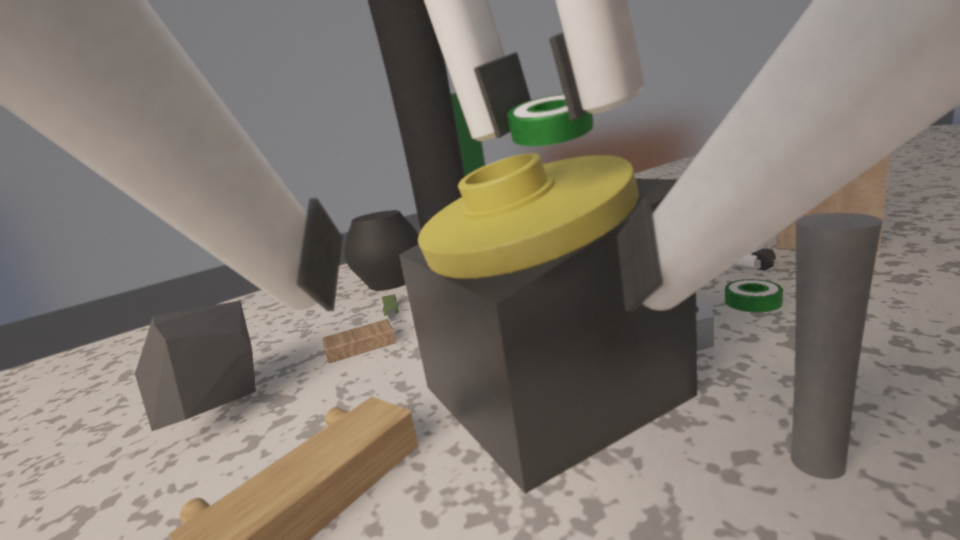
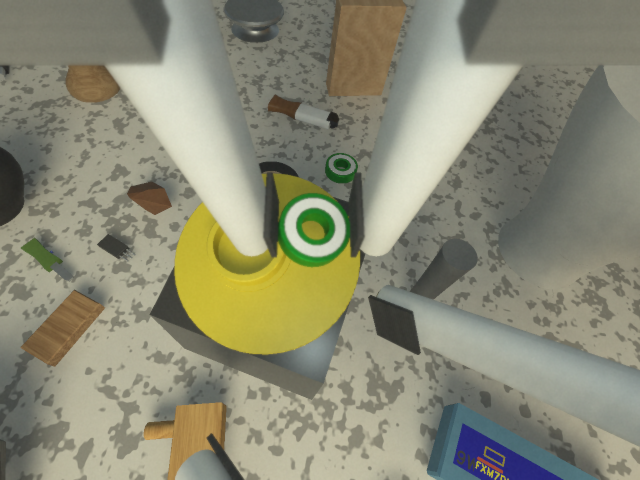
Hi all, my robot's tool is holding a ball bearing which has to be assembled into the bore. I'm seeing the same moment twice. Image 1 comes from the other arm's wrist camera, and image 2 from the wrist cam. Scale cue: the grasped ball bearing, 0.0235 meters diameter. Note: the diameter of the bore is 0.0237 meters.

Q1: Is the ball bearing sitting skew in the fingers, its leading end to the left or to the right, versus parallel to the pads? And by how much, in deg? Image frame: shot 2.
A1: 11.2° left
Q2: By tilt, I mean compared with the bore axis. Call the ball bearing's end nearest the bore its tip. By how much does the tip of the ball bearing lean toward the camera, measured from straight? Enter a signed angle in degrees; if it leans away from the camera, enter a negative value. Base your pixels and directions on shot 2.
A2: -4.1°
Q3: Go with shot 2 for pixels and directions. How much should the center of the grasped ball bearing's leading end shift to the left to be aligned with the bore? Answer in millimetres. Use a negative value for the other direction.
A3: 23
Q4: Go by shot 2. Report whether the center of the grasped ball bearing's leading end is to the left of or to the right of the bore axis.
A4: right
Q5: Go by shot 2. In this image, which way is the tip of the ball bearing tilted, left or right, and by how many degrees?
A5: Left, 10.4 degrees
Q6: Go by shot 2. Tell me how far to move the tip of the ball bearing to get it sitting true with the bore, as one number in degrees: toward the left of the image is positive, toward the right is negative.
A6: -10.4°
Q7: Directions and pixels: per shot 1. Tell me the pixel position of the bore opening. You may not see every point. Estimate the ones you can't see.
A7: (498, 169)
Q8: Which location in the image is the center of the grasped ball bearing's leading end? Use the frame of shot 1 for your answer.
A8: (552, 131)
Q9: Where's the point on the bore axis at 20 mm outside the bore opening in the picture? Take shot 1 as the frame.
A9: (477, 109)
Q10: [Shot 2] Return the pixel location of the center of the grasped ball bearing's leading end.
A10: (311, 233)
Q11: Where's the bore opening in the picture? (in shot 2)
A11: (245, 242)
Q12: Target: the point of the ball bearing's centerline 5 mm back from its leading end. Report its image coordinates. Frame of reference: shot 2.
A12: (314, 228)
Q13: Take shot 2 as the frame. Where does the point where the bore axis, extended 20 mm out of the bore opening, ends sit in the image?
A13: (233, 223)
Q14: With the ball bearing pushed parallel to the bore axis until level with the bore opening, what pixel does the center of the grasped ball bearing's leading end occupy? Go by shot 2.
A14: (311, 240)
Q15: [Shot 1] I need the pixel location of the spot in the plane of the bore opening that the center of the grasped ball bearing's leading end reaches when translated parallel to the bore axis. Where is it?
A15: (559, 157)
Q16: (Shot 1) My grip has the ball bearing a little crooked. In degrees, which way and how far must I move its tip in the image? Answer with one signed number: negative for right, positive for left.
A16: -8.5°
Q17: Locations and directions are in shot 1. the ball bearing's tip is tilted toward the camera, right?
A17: no
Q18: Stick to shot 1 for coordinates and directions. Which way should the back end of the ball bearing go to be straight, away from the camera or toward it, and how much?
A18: Away from the camera, 7.2 degrees.
